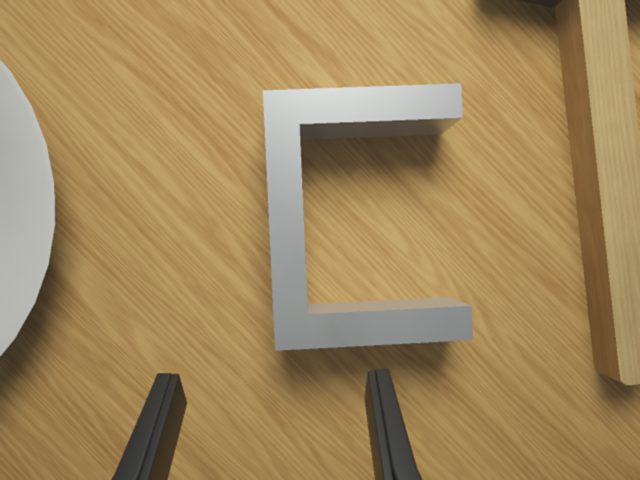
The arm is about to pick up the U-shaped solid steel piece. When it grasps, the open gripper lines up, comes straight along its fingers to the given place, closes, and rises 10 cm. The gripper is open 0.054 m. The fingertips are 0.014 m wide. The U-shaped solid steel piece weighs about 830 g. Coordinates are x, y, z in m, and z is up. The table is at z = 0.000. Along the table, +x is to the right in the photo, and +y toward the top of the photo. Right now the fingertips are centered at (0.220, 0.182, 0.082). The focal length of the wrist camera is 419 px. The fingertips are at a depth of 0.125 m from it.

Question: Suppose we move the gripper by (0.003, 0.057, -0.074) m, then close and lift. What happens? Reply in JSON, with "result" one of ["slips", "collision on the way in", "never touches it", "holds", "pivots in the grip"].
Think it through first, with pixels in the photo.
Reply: Open fingertips: (236, 212) and (350, 211)
Their height above the table: 0.008 m
Way in: clear.
The fingers overlap it by 0.030 m from their tips.
Width at the pads: 0.014 m
Once gripped, the pads press on it head-on.
Weight: about 830 g
Center of mass: (339, 219)
The pads can hold that.
Answer: {"result": "holds"}

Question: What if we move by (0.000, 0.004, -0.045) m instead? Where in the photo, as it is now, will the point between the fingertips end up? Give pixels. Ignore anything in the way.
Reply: (283, 337)

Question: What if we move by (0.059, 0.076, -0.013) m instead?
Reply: (456, 141)

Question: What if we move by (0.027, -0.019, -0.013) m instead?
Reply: (359, 428)

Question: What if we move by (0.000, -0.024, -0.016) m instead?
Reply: (279, 441)

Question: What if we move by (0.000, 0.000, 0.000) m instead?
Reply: (275, 384)

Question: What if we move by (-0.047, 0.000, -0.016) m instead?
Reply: (138, 371)

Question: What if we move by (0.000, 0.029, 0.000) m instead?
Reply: (275, 287)
